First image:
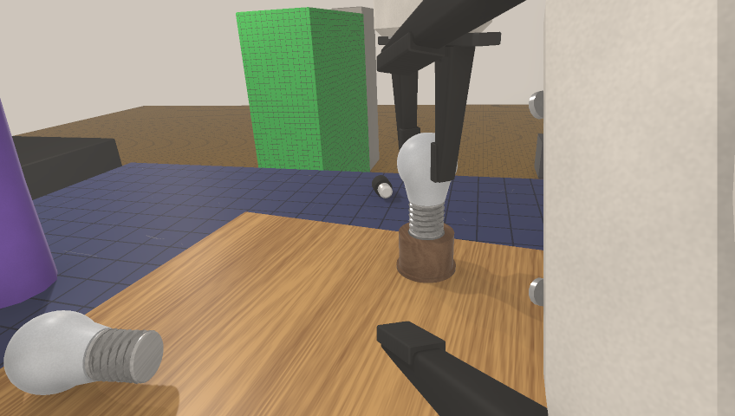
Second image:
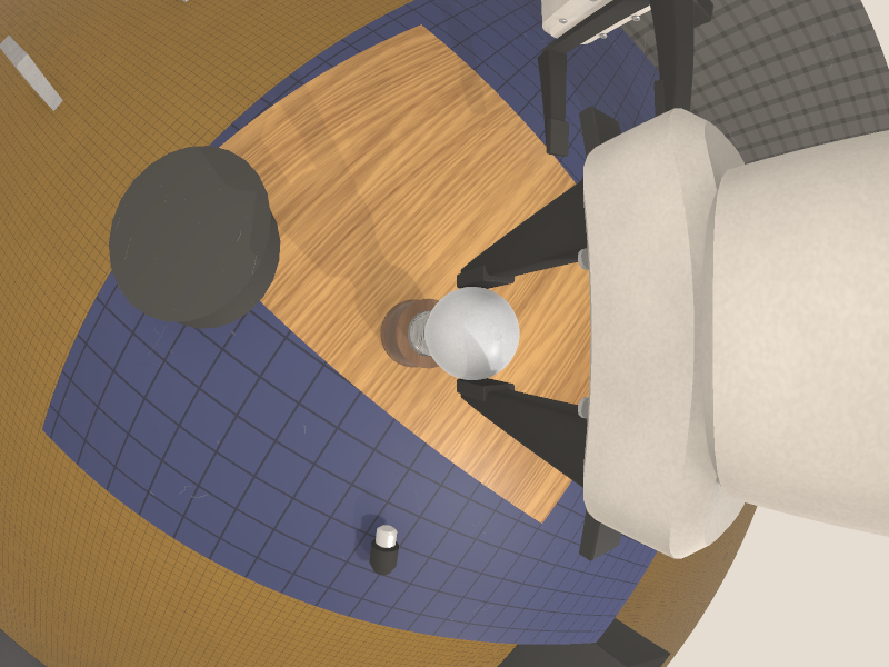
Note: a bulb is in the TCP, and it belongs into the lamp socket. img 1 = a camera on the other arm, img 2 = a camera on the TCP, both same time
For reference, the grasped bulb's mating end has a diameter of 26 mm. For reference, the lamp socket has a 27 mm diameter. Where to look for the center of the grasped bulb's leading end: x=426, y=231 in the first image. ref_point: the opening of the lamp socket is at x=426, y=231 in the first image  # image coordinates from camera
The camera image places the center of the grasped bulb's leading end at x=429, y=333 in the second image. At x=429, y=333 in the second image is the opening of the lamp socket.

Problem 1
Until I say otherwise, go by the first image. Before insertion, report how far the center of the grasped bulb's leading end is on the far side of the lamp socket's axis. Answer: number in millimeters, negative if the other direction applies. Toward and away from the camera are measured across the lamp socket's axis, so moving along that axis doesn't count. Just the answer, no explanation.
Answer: 0.0
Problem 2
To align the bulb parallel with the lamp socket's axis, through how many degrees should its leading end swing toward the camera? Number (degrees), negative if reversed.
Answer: 0
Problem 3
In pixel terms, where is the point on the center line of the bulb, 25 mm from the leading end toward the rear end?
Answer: x=426, y=200
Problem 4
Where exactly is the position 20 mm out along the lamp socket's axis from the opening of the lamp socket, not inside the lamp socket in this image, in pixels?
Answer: x=426, y=206
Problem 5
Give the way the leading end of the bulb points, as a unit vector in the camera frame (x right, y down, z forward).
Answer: [0.05, 0.93, 0.37]
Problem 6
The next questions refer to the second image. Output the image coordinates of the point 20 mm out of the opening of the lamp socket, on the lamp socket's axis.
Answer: x=443, y=333
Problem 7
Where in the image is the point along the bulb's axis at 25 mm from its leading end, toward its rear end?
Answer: x=447, y=333
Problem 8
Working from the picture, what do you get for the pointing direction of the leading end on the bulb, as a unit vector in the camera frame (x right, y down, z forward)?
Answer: [-0.40, 0.00, 0.92]
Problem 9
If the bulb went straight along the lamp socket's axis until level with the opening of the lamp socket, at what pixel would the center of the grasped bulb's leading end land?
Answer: x=429, y=333
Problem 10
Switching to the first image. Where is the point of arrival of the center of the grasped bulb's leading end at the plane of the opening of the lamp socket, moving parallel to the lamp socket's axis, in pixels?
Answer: x=426, y=231
